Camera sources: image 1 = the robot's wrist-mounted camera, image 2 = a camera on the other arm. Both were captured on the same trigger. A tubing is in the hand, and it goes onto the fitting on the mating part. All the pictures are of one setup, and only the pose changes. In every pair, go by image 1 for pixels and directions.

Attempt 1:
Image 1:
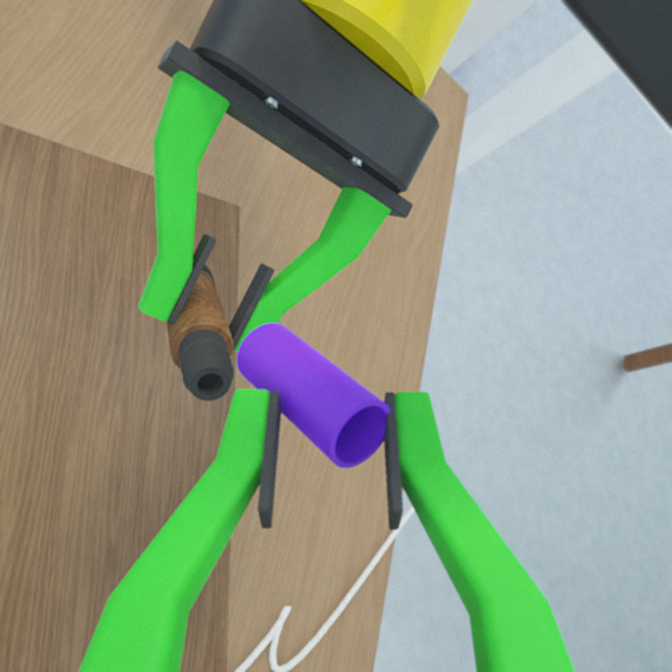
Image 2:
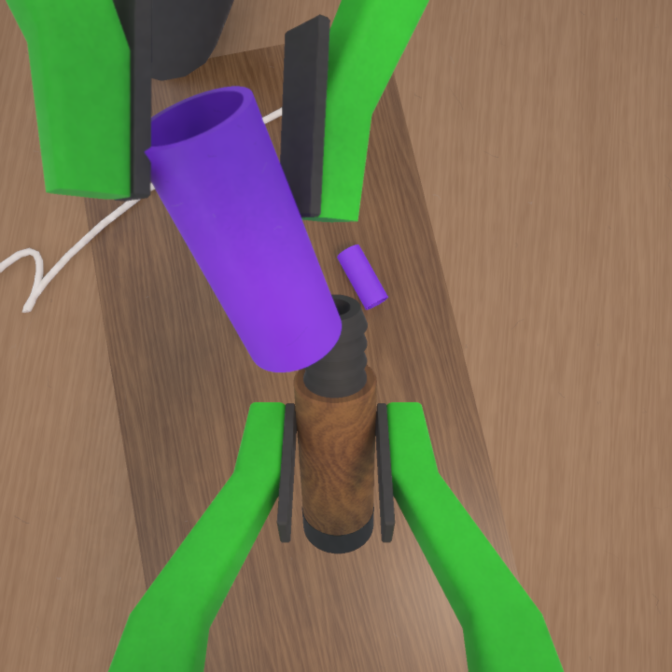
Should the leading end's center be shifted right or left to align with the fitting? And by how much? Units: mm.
left, 18.3 mm
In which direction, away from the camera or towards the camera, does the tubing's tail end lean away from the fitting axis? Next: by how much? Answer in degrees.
away, 3 degrees
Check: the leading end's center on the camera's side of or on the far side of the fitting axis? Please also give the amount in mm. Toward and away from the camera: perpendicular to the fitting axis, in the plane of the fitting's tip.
camera's side, 8.2 mm
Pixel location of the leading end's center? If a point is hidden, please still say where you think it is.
(265, 351)
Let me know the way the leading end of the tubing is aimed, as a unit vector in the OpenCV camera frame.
[-0.60, -0.42, 0.68]

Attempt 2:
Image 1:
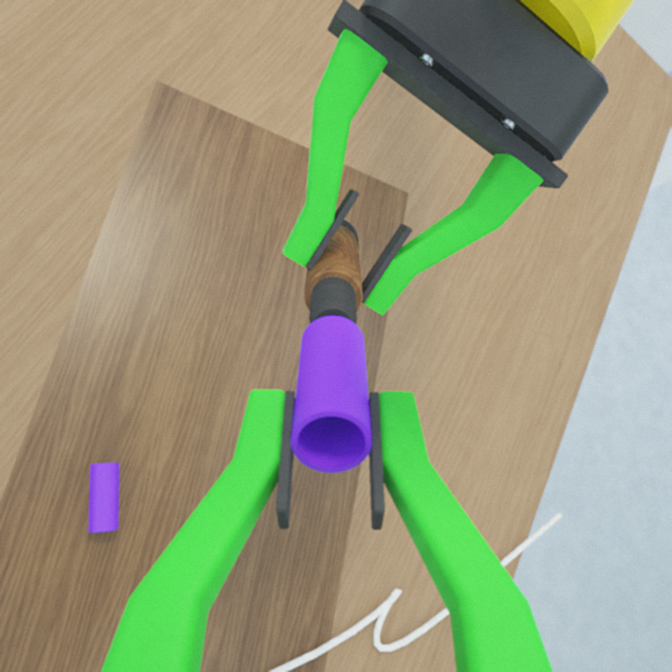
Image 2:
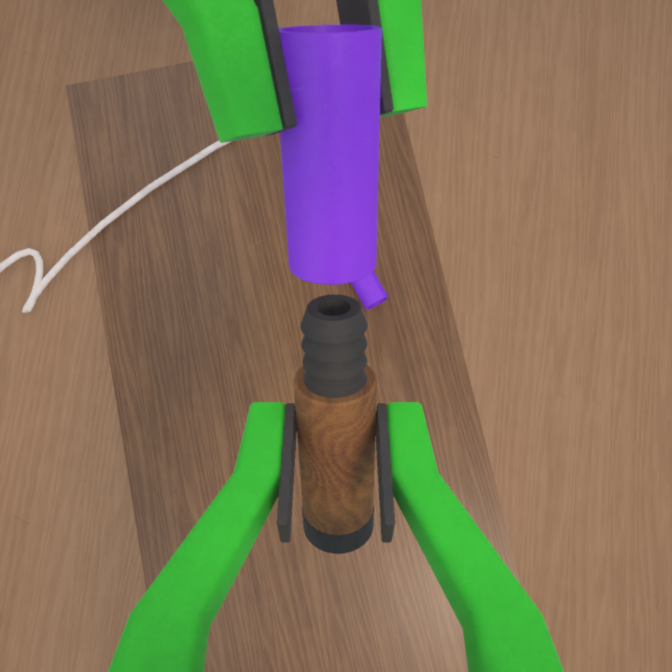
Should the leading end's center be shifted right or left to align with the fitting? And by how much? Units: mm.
0.0 mm
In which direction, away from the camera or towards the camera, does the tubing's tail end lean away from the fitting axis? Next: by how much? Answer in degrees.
0 degrees
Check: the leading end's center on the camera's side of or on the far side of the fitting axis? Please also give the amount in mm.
0.0 mm
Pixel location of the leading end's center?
(332, 342)
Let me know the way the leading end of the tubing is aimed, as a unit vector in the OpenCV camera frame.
[0.00, -0.51, 0.86]

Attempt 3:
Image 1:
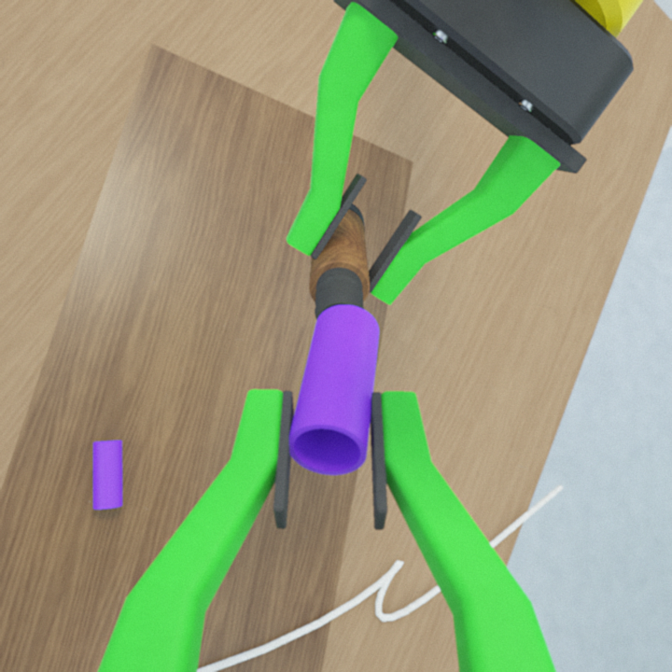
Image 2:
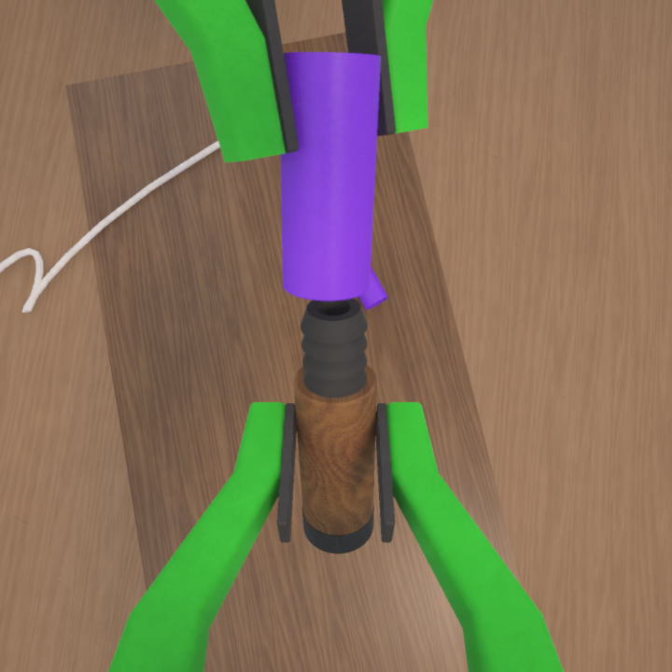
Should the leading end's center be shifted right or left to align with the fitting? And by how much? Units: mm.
left, 2.4 mm
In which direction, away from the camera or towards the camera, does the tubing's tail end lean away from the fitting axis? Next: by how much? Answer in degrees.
away, 6 degrees
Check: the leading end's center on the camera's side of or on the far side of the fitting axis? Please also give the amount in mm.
camera's side, 0.8 mm
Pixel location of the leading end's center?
(347, 329)
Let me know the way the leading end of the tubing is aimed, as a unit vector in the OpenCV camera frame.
[0.12, -0.65, 0.75]

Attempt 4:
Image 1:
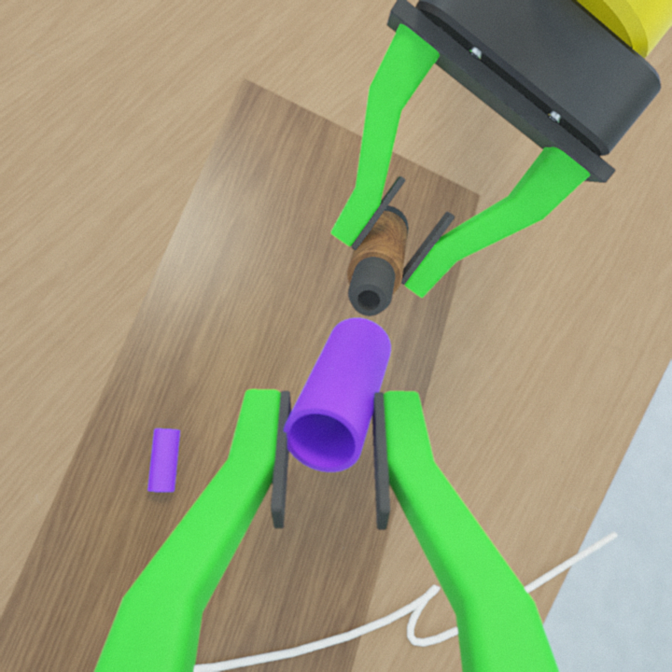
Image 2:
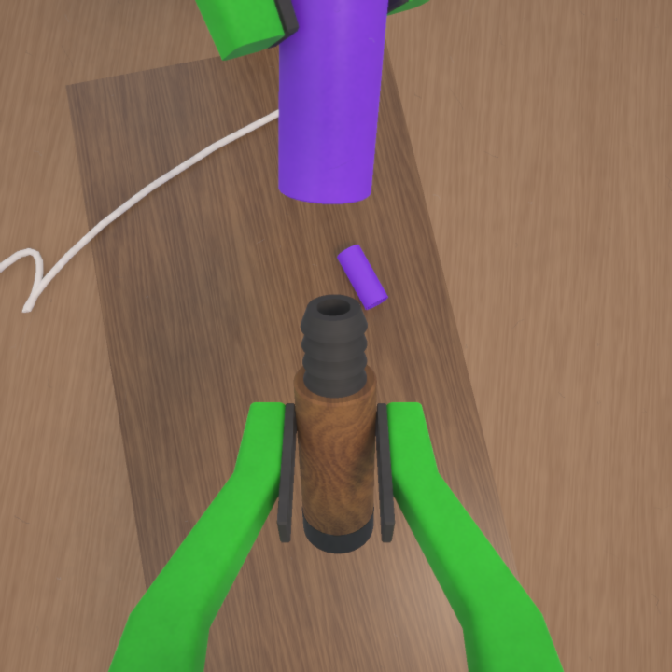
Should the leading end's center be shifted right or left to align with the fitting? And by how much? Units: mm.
left, 0.5 mm
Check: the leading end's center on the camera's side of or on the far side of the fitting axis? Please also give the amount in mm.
far side, 2.1 mm
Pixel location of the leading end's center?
(359, 345)
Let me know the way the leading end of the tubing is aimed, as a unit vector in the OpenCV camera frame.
[0.23, -0.48, 0.84]
